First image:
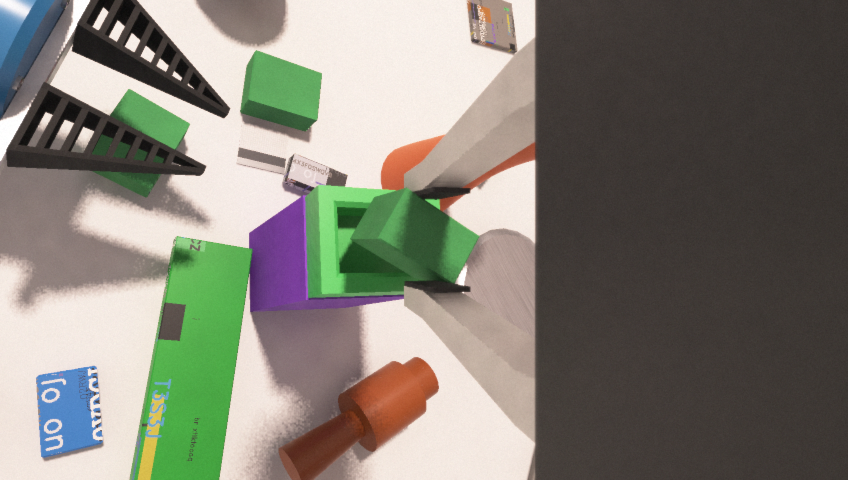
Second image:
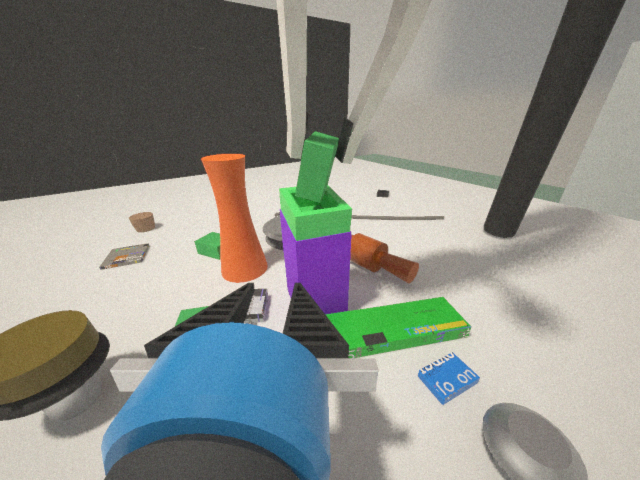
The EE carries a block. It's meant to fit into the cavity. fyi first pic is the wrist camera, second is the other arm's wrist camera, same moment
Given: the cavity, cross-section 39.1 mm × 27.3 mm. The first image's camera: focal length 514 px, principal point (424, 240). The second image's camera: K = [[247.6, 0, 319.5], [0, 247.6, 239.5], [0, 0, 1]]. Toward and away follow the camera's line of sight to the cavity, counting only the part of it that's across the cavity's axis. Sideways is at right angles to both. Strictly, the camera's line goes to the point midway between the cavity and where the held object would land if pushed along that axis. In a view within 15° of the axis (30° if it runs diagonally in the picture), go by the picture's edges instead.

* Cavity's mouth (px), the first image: (384, 239)
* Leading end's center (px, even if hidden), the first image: (393, 237)
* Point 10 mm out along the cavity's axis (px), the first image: (394, 235)
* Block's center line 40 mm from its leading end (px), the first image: (429, 237)
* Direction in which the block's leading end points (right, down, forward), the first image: [-0.36, 0.00, 0.93]
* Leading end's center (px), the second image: (311, 191)
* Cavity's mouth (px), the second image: (312, 197)
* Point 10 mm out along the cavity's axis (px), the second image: (312, 185)
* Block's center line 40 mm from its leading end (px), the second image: (323, 140)
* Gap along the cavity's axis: 4 mm
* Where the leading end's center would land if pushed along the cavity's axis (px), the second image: (311, 196)
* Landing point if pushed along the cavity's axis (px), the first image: (389, 239)
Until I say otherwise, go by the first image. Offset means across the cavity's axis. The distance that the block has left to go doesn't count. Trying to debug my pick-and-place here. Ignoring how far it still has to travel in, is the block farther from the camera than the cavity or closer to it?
Farther
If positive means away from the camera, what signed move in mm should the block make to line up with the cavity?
-2 mm
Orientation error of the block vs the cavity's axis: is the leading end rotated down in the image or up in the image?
Up
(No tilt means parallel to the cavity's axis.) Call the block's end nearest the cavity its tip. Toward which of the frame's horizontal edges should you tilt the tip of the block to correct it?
Toward the bottom edge
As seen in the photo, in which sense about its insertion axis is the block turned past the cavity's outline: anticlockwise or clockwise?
clockwise
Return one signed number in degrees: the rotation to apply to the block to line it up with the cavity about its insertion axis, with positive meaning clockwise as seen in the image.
-30
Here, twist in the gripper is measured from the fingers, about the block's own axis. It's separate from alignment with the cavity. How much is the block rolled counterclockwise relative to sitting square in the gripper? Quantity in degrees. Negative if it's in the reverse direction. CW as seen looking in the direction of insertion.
-31
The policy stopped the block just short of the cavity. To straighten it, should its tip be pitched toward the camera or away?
Its tip should be pitched toward the camera.
